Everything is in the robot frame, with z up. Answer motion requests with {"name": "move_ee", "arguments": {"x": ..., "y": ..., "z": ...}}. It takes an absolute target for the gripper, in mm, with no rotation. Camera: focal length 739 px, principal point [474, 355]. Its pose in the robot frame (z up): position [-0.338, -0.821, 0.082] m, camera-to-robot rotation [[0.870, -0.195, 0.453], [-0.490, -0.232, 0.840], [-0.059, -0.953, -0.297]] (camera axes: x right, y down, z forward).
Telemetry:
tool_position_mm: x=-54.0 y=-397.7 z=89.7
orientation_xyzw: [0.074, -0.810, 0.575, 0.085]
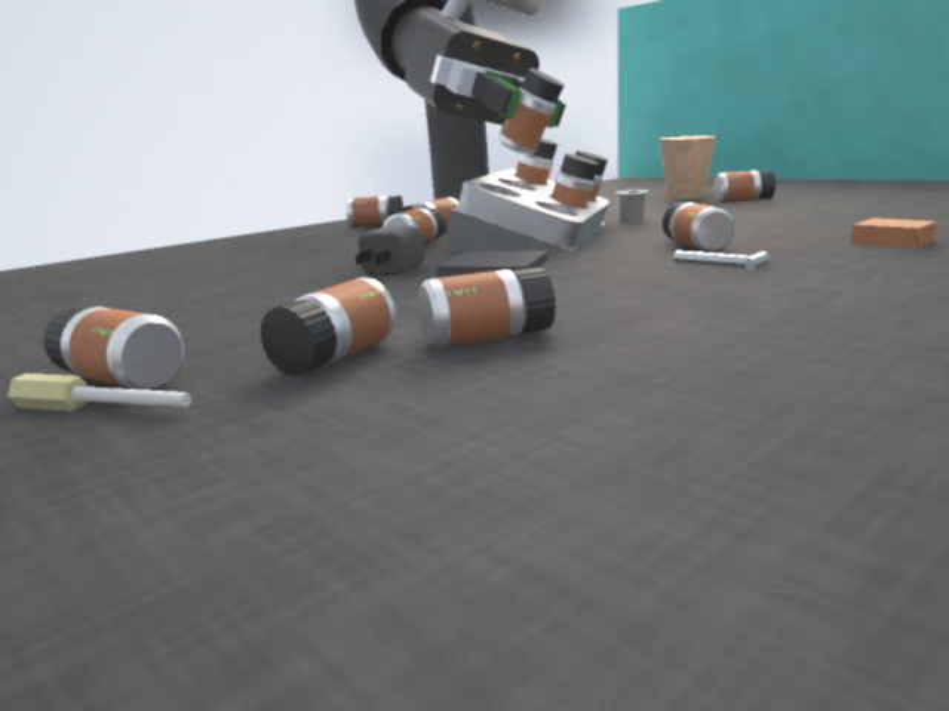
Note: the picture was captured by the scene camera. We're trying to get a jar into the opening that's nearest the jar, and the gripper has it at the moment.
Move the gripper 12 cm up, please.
{"name": "move_ee", "arguments": {"x": -54.0, "y": -397.7, "z": 209.7}}
